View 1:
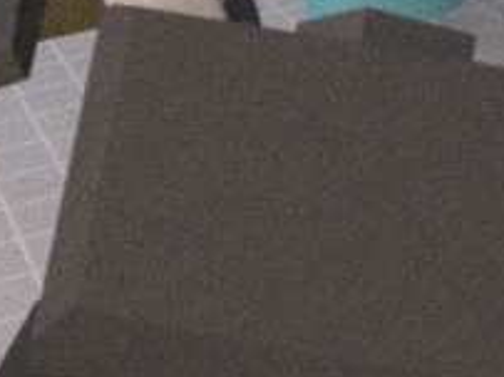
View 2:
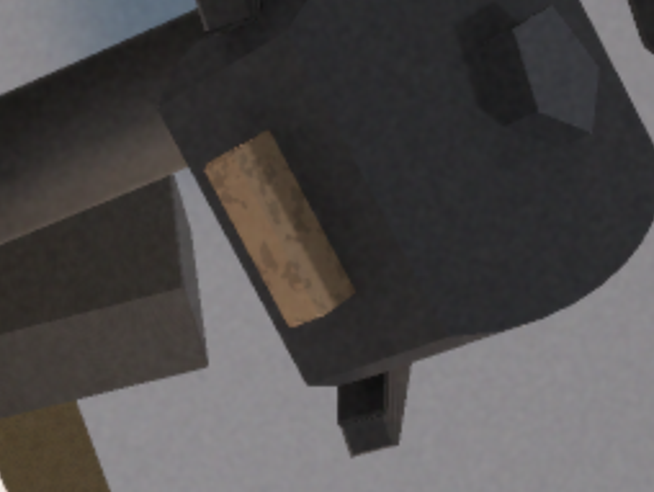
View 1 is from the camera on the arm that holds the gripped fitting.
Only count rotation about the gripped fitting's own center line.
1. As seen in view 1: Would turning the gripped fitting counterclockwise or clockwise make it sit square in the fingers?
Counterclockwise
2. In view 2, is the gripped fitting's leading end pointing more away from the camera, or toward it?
Toward
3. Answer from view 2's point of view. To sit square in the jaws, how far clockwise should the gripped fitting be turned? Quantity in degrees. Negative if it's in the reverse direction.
13
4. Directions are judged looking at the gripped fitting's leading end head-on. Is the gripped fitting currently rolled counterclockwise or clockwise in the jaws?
Counterclockwise
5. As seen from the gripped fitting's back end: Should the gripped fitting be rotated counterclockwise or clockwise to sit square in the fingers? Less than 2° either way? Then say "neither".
Counterclockwise
